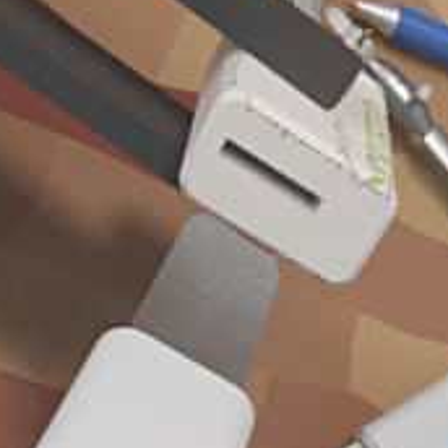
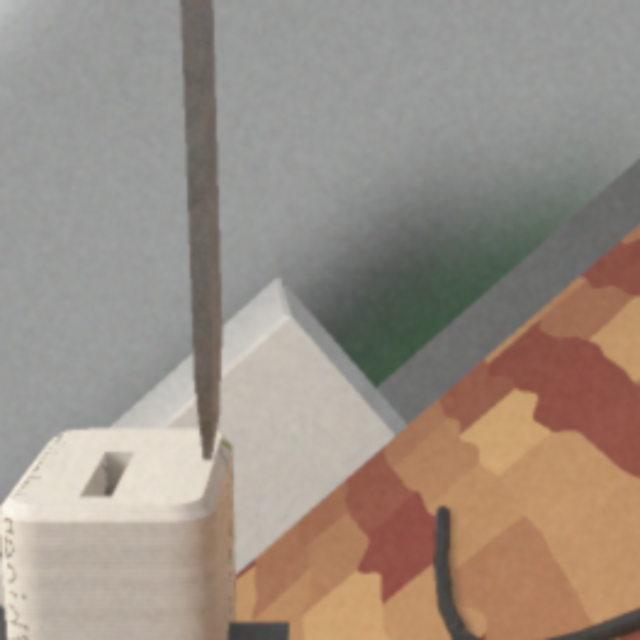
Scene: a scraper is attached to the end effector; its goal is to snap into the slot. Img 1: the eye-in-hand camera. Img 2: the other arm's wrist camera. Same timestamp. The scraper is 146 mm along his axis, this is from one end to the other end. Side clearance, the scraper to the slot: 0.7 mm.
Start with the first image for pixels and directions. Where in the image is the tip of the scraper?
(238, 237)

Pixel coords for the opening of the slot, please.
(271, 176)

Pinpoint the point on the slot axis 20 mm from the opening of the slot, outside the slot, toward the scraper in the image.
(267, 223)

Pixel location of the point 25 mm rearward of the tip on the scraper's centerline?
(214, 293)

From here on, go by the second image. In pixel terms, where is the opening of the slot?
(108, 473)

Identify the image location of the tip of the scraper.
(211, 437)

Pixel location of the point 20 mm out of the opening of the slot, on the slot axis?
(98, 267)

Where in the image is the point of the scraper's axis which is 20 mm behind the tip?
(205, 230)

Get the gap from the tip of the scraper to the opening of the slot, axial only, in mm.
3.7 mm

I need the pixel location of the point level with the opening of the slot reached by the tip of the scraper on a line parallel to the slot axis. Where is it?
(212, 474)

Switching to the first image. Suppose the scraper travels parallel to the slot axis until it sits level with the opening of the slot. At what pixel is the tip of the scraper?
(239, 228)

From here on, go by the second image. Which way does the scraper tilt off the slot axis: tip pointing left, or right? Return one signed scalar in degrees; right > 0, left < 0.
0

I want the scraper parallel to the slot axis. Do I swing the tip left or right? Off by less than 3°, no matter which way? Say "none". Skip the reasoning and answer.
none

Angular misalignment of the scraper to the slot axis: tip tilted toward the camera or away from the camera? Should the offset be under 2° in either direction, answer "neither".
Away

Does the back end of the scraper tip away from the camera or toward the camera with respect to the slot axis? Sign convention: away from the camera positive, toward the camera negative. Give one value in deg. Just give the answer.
-6

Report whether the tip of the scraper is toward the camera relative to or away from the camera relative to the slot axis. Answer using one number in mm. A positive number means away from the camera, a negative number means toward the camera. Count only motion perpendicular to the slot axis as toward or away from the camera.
-1.6

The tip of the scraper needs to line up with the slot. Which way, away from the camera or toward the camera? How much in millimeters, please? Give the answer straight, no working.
Away, 1.6 mm

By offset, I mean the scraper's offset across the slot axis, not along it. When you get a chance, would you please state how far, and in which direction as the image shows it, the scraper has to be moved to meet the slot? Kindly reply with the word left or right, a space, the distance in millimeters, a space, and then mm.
left 10.2 mm

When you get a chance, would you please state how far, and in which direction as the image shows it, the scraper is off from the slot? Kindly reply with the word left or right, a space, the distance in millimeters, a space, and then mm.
right 10.2 mm
